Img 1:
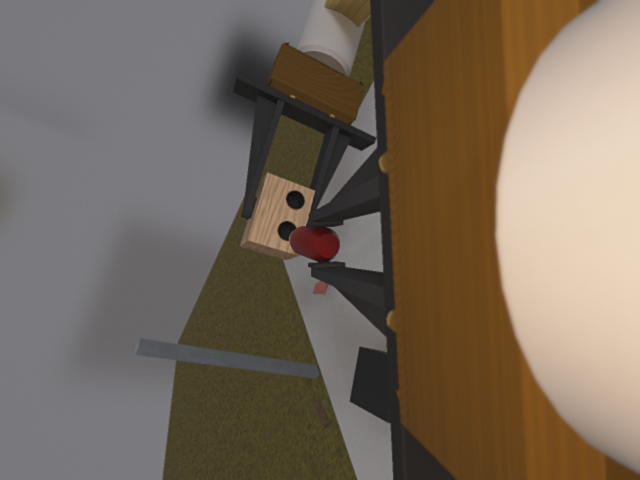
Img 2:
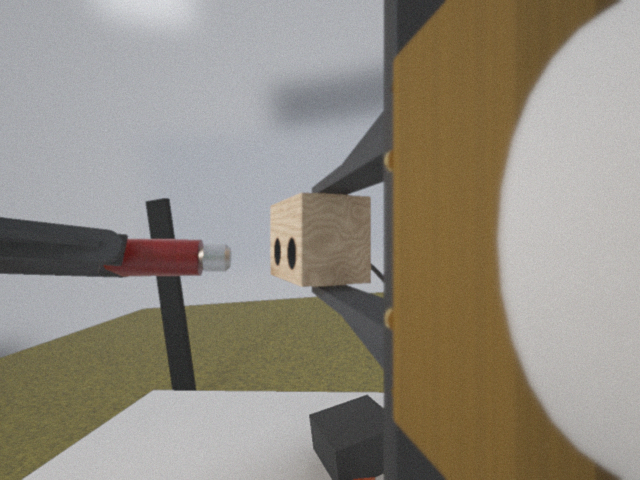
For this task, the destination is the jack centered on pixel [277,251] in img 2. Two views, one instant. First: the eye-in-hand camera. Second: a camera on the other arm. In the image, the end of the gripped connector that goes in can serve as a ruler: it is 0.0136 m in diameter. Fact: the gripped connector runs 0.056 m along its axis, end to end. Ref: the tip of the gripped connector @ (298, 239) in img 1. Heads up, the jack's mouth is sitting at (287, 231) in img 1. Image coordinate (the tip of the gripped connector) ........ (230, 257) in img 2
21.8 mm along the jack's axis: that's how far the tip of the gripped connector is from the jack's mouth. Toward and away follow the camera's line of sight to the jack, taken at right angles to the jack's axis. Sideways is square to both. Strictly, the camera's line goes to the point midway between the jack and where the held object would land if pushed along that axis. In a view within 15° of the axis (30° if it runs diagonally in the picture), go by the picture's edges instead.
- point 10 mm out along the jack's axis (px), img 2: (257, 252)

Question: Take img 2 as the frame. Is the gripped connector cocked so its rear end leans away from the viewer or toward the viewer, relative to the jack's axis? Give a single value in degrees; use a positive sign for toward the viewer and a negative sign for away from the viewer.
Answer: -13

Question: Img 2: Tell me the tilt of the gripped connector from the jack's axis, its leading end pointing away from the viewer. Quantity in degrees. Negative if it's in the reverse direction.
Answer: -13
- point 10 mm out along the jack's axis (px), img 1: (291, 228)
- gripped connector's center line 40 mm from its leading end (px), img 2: (144, 257)

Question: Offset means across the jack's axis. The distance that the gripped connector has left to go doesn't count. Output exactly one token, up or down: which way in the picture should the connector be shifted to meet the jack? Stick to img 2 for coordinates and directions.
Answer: up

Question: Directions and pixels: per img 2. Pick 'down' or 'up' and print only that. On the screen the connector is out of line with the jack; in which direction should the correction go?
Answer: up

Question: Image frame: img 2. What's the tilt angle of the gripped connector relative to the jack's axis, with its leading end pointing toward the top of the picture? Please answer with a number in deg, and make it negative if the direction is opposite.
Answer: -1

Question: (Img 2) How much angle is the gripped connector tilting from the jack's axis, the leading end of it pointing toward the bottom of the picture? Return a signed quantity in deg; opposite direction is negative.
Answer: 1
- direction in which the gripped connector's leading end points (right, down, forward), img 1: [-0.32, -0.06, 0.95]

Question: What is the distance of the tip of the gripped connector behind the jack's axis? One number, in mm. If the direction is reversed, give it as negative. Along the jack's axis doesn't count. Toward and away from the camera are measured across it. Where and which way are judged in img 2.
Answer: 8.9
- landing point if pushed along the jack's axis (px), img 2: (273, 256)
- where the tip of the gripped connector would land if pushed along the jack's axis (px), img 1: (288, 244)
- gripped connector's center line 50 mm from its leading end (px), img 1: (324, 245)
